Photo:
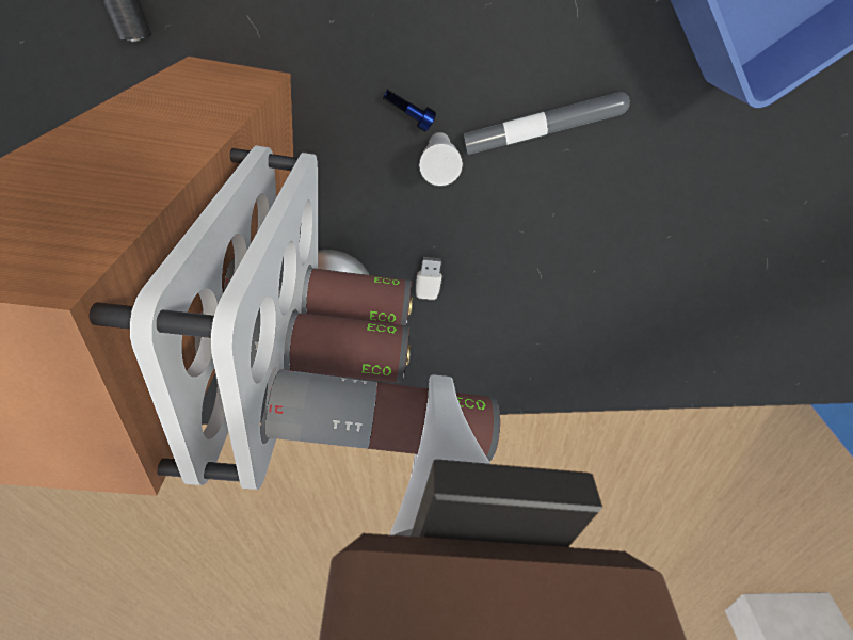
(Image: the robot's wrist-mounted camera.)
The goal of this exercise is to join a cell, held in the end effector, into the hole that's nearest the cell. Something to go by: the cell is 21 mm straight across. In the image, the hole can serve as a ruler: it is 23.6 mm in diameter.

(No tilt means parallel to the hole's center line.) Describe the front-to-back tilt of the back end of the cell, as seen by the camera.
Leaning away from the camera

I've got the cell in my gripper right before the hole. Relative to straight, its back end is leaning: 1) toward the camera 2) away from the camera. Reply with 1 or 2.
2

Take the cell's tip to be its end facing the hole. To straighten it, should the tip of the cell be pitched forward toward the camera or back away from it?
The tip should be pitched back away from the camera.
